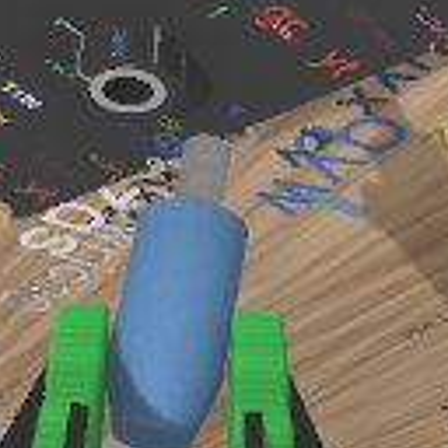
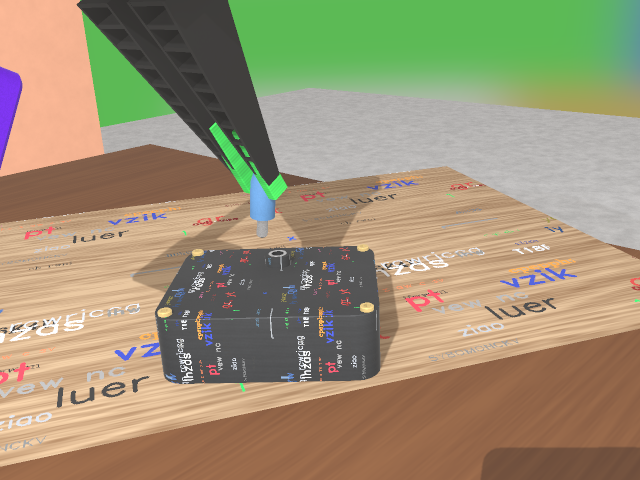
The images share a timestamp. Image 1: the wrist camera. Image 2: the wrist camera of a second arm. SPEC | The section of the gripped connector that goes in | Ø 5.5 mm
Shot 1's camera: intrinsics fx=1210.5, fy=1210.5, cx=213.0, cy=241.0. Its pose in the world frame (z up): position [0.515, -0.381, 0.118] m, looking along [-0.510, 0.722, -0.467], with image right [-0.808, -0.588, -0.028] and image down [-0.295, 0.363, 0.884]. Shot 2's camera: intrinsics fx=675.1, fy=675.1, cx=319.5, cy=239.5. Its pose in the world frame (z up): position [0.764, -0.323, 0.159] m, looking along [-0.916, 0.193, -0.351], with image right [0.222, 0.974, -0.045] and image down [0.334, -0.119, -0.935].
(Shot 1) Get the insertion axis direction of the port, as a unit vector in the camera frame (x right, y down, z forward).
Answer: [0.03, -0.88, 0.47]

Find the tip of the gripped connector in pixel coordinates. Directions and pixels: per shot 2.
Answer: (262, 236)

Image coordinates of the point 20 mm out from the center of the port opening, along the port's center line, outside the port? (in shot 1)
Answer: (116, 241)

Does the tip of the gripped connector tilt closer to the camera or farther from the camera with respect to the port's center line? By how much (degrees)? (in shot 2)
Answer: farther, 6°

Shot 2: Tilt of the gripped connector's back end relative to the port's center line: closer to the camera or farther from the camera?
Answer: closer

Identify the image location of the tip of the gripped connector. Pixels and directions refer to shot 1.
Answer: (209, 142)

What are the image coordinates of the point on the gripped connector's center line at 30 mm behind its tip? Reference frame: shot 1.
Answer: (161, 386)

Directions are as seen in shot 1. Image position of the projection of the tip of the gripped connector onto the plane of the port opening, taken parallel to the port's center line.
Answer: (211, 91)

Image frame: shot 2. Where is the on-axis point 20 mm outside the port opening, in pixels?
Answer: (274, 215)

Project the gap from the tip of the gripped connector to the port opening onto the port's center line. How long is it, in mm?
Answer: 7 mm

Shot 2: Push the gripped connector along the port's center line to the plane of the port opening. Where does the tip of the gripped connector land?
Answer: (263, 249)

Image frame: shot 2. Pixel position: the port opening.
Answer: (277, 253)

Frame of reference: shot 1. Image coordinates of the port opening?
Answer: (127, 91)

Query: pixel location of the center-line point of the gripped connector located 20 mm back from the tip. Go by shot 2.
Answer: (262, 199)

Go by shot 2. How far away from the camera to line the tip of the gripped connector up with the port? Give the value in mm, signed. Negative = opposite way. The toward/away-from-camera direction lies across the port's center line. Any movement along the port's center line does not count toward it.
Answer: -7

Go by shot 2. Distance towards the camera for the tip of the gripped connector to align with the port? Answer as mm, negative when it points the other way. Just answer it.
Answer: 7

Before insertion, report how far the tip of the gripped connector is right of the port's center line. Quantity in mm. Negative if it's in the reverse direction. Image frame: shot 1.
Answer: 10
